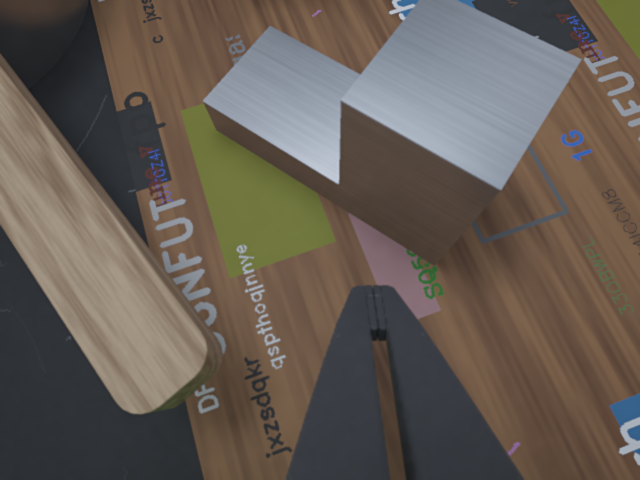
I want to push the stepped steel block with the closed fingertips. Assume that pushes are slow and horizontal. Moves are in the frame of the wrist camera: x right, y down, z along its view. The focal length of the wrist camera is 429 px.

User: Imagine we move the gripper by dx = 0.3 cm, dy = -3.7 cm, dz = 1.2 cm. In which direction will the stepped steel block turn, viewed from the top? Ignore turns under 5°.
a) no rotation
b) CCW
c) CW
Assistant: a

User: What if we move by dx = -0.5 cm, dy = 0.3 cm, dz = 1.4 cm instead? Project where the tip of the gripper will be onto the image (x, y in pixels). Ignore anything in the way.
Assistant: (348, 295)

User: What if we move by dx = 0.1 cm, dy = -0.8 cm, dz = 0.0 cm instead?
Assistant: (375, 258)
